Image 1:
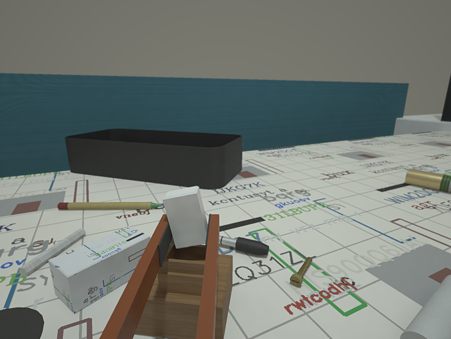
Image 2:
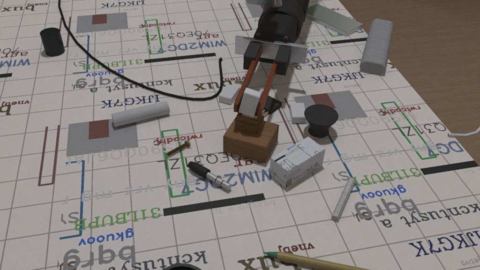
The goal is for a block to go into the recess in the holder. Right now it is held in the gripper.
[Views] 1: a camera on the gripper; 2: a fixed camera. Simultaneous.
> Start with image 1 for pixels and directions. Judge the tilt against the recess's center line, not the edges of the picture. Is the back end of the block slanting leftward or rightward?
It slants leftward.
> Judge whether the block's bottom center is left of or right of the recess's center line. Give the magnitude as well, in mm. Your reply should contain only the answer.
right, 3 mm
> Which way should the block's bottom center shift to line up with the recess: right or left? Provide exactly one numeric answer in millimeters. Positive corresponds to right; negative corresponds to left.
-3
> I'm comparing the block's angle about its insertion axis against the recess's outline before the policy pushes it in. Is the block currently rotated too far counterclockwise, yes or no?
Yes.
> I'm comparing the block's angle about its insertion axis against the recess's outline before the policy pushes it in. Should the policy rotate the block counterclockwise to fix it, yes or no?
No.
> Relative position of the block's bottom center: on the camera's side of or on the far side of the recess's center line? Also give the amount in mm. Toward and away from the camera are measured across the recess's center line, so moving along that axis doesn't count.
far side, 3 mm
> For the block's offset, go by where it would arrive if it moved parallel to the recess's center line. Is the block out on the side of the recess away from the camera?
Yes
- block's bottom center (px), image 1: (193, 242)
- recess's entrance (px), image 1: (188, 252)
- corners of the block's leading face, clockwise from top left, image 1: (180, 240), (208, 235), (207, 243), (178, 248)
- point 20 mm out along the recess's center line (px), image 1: (187, 217)
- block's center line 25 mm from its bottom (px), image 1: (182, 197)
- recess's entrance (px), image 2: (249, 113)
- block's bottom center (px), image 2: (246, 112)
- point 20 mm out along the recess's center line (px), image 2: (250, 98)
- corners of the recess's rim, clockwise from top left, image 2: (243, 108), (260, 112), (256, 119), (239, 114)
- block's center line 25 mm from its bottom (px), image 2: (252, 94)
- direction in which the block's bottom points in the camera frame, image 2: [-0.21, 0.70, 0.68]
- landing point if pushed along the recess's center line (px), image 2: (246, 115)
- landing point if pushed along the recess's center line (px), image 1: (194, 248)
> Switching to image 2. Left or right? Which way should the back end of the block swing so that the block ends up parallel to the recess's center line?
left
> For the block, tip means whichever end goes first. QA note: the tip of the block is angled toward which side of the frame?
Left
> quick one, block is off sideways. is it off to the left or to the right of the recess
to the left
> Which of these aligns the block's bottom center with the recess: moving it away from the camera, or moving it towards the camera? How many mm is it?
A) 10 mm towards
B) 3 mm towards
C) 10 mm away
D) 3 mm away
D
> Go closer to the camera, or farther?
Farther.
